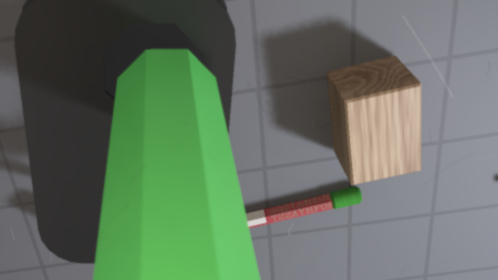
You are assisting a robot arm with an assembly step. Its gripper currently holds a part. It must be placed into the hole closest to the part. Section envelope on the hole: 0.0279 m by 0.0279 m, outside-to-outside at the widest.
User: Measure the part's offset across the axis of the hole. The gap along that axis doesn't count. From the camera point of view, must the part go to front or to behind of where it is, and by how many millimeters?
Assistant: To front, 4 mm

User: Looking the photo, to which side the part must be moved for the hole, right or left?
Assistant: Left

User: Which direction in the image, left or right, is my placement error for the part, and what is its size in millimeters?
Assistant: Right, 4 mm
